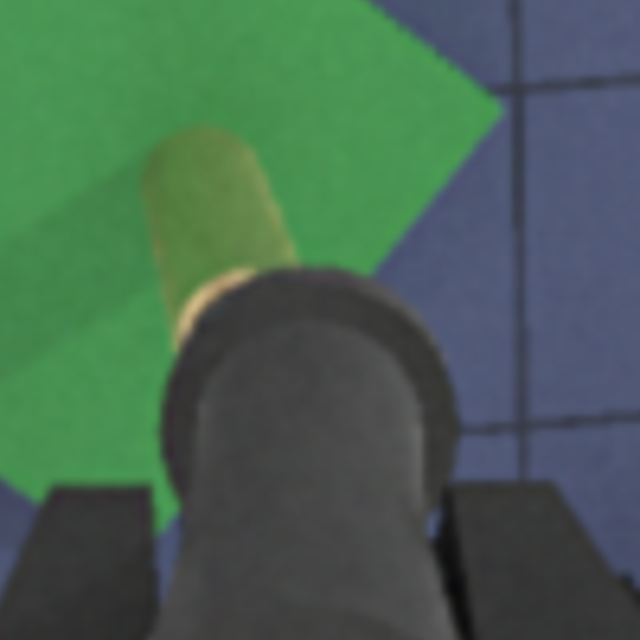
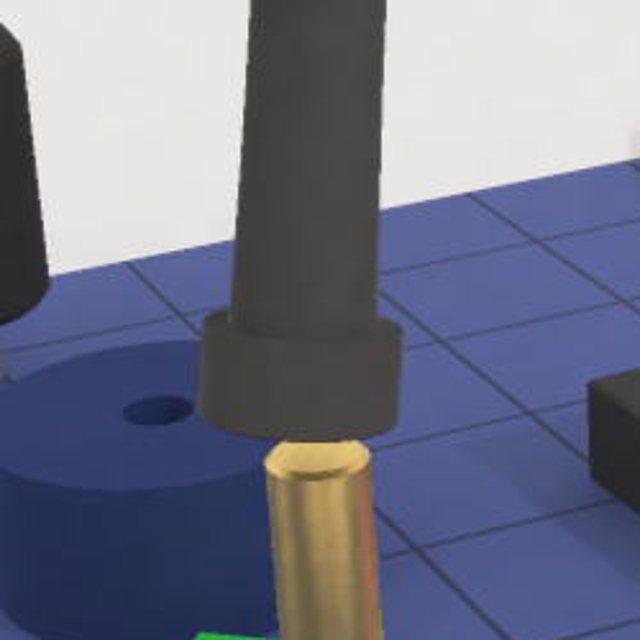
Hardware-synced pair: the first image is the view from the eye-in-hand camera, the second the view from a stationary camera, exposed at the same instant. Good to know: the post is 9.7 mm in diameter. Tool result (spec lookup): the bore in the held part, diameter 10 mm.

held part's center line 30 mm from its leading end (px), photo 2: [314, 84]
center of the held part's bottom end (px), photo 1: [308, 405]
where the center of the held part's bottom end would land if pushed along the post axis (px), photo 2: [302, 470]
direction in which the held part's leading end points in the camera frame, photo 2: [-0.06, 0.97, 0.23]
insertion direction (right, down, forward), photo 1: [-0.05, -0.36, 0.93]
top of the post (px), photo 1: [251, 345]
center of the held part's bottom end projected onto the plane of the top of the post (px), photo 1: [299, 378]
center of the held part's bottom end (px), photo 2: [298, 418]
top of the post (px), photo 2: [316, 452]
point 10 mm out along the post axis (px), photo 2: [308, 352]
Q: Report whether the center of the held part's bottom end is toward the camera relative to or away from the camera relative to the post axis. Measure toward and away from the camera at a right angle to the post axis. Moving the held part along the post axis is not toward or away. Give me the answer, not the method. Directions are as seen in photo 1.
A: away
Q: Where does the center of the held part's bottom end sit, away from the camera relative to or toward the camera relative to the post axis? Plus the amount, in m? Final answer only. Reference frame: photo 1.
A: away, 0.0032 m
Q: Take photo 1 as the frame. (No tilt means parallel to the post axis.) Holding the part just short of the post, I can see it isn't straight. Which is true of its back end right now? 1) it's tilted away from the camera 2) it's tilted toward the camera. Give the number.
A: 2
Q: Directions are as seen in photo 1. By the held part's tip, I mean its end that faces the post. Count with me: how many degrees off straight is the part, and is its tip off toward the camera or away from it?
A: 11 degrees, away from the camera.
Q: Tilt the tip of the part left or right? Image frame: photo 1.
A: Left
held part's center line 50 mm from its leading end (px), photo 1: [304, 613]
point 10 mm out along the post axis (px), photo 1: [267, 397]
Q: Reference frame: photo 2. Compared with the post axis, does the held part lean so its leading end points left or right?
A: left
